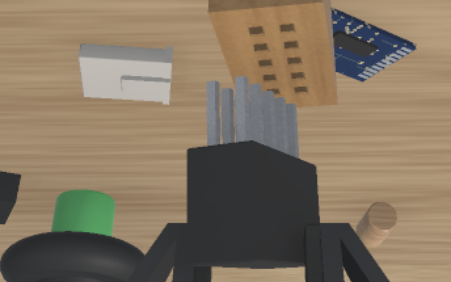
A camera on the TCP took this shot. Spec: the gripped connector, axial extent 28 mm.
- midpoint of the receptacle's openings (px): (279, 62)
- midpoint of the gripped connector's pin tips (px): (254, 93)
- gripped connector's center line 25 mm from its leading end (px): (259, 248)
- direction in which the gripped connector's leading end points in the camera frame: [-0.04, -0.93, 0.36]
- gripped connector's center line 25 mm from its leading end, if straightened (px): (253, 240)
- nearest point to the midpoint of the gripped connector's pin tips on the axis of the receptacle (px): (279, 91)
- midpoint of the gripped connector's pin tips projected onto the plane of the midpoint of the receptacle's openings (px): (254, 65)
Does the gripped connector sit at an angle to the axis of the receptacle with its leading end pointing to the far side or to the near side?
near side
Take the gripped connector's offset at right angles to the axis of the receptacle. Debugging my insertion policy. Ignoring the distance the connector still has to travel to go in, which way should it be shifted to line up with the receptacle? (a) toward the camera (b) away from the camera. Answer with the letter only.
a
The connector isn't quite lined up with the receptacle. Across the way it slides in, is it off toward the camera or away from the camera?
away
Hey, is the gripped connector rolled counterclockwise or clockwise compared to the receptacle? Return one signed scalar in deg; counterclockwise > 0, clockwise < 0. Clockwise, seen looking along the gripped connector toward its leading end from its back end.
+16
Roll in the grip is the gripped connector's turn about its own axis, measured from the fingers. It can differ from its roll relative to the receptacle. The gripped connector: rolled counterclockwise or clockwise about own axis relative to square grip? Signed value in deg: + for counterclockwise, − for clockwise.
+25
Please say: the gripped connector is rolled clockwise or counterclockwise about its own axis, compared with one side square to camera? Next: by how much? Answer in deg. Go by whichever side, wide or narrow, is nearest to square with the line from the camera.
counterclockwise, 24 degrees
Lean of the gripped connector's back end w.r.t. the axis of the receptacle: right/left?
right
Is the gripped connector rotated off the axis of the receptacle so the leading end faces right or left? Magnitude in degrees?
left, 2 degrees
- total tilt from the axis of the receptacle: 14 degrees
